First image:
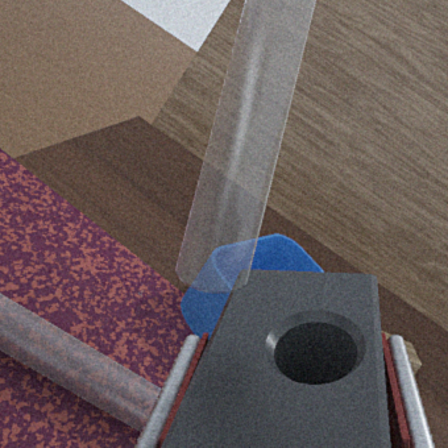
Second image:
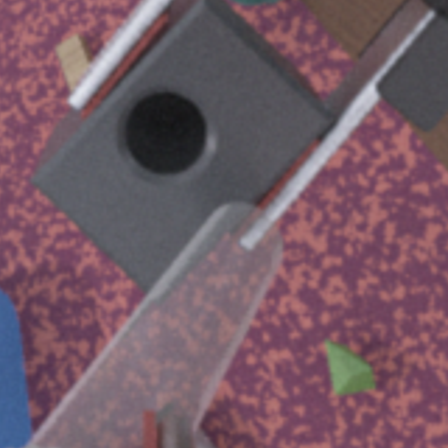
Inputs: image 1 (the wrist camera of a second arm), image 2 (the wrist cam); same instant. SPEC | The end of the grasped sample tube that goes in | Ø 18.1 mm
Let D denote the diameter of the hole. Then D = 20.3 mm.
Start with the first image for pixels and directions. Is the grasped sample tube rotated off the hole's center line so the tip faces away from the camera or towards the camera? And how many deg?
towards, 9°
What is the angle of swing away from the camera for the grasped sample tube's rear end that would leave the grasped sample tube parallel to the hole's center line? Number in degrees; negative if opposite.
-9
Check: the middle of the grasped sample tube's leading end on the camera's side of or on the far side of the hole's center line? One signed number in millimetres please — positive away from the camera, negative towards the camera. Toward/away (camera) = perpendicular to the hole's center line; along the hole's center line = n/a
+8.3
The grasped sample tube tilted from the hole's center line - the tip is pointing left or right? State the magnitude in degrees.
left, 15°
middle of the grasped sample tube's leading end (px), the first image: [211, 277]
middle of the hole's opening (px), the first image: [315, 343]
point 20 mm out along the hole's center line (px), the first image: [315, 264]
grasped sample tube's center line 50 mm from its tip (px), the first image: [260, 83]
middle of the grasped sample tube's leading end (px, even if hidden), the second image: [244, 242]
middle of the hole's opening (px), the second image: [166, 135]
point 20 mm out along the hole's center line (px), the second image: [166, 159]
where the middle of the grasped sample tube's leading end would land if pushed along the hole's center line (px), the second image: [239, 220]
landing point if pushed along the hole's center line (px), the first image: [212, 330]
